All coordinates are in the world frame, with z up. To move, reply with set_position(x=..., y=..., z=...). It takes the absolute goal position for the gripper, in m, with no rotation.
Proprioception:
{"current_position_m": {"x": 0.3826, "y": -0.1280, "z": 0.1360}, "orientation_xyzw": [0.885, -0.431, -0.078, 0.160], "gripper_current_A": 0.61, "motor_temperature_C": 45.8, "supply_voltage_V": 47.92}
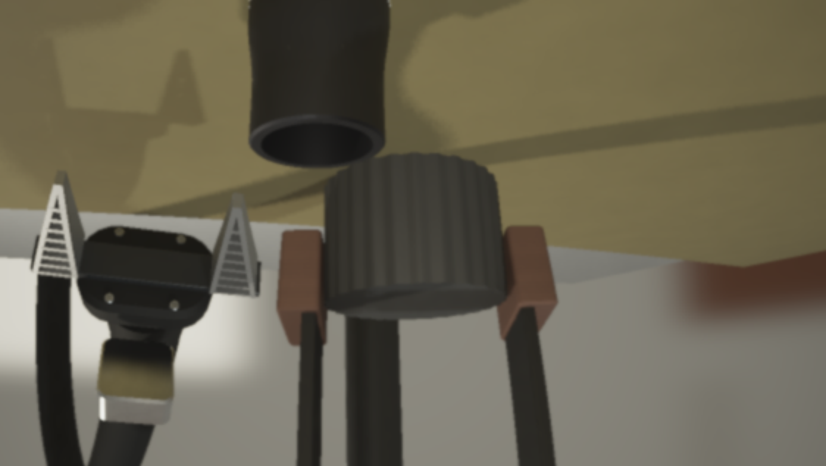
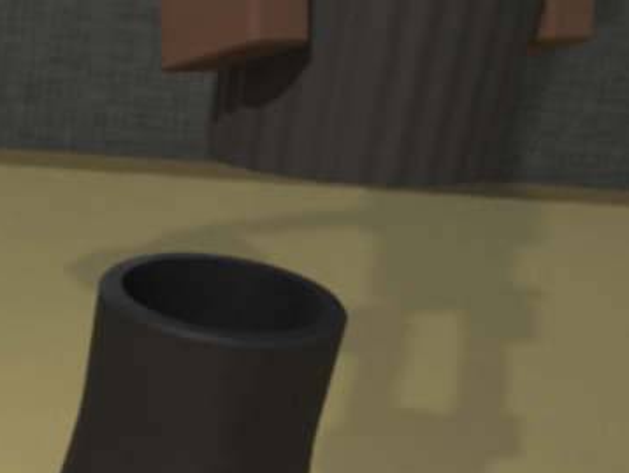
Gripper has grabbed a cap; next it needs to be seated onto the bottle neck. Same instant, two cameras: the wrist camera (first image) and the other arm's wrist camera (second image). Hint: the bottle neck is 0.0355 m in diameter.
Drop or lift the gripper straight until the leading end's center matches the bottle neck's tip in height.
set_position(x=0.3826, y=-0.1280, z=0.1209)
